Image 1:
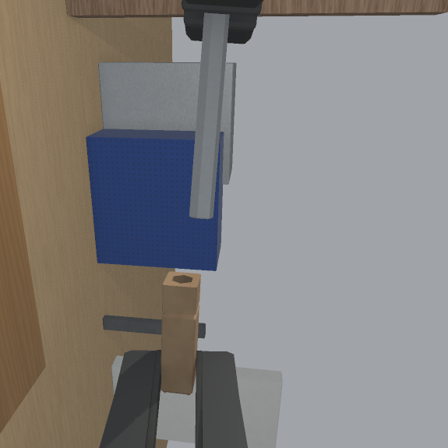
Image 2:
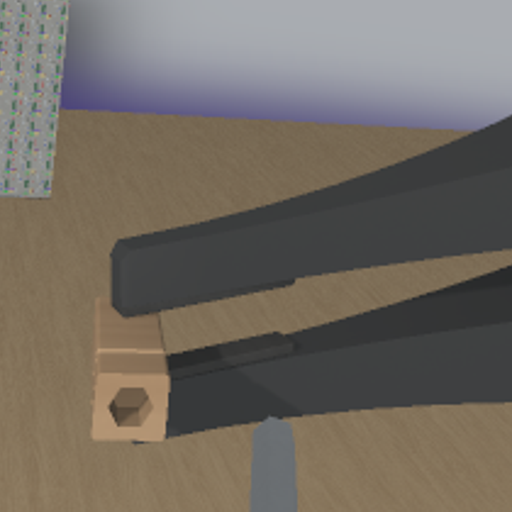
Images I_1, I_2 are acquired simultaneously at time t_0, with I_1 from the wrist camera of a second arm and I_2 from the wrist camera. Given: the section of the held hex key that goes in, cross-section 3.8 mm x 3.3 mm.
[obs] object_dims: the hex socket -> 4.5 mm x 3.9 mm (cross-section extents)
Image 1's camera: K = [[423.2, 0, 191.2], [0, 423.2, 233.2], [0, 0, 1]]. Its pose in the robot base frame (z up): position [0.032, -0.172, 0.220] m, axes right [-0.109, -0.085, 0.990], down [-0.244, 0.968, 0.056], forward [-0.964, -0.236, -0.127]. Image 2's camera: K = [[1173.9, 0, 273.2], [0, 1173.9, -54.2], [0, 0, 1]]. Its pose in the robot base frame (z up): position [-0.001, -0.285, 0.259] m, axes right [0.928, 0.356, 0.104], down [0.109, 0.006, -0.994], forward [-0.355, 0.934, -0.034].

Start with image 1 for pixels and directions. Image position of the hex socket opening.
(182, 279)
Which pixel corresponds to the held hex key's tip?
(201, 217)
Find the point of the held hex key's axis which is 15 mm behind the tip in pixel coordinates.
(208, 120)
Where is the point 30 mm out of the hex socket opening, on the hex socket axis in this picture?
(188, 119)
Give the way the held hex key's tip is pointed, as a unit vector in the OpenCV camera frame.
[-0.07, 0.99, 0.13]
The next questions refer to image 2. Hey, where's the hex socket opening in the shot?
(130, 407)
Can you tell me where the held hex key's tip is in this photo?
(274, 436)
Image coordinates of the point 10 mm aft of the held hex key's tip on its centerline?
(274, 490)
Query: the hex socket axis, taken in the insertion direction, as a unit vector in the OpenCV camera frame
[-0.15, -0.03, 0.99]
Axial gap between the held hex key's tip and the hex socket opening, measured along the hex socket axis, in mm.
15.3 mm
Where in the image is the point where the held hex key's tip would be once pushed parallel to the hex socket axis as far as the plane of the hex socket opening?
(250, 368)
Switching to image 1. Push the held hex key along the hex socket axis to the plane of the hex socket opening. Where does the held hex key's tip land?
(196, 306)
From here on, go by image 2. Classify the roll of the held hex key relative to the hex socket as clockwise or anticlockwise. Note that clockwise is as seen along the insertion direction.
clockwise
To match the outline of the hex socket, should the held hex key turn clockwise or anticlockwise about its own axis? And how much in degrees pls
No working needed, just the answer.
14° anticlockwise
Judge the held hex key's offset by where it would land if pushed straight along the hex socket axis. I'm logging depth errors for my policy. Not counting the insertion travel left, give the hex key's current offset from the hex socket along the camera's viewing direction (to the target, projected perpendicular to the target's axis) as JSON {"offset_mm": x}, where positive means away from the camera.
{"offset_mm": -0.7}
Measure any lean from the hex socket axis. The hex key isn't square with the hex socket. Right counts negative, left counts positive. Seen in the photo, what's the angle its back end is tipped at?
8°
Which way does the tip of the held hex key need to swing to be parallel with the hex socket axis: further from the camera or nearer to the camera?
nearer
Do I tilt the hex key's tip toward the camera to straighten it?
Yes.
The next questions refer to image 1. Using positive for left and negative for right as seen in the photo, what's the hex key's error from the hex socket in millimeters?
-2.8 mm
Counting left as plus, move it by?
2.8 mm
